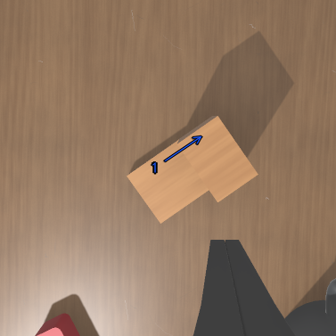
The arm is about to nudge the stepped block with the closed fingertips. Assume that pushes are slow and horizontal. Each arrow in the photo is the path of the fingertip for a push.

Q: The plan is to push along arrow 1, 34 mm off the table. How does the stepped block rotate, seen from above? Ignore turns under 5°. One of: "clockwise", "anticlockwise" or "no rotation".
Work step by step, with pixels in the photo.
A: The push goes from (164, 160) to (200, 136).
In the photo, it goes mostly right.
The center of mass is at (204, 160).
The push's line passes above the center of mass.
Pushing right, above the center of mass, turns it clockwise.
Answer: clockwise
